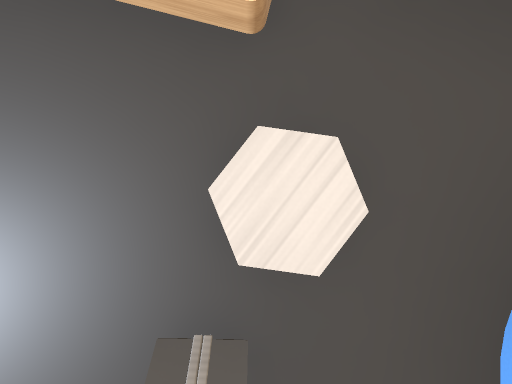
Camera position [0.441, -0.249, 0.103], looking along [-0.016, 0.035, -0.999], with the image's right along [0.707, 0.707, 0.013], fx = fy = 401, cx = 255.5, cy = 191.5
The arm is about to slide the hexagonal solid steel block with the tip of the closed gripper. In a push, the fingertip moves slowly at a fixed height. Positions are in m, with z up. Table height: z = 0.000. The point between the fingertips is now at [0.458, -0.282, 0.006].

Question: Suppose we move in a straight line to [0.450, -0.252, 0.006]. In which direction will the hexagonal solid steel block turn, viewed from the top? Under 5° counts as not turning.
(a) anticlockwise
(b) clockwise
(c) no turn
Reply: c
